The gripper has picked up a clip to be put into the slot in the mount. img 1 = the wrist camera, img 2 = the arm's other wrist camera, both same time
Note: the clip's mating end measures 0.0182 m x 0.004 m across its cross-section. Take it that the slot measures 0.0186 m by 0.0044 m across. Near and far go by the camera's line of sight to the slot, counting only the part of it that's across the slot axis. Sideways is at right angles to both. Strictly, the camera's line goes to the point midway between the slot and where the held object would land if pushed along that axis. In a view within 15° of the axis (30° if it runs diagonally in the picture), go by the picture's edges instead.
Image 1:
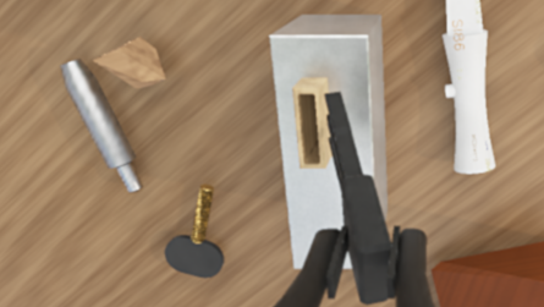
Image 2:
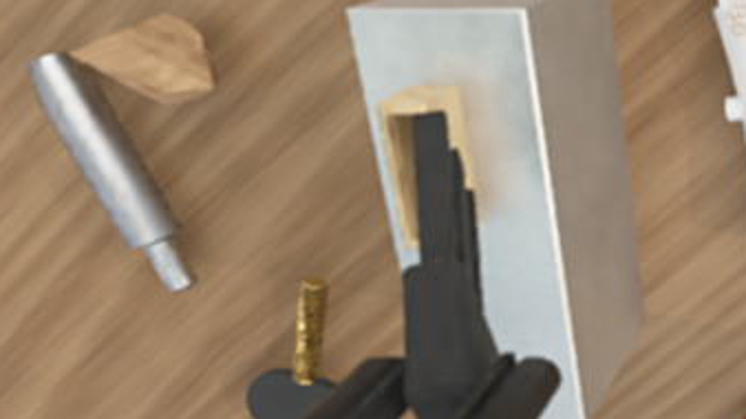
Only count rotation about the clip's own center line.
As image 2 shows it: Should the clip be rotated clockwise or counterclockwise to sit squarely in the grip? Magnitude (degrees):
counterclockwise, 4°
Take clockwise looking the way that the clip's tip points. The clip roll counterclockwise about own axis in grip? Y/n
no
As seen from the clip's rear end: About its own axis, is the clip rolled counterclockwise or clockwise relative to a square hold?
clockwise
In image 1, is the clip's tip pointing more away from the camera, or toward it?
away
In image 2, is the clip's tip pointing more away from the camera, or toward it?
away
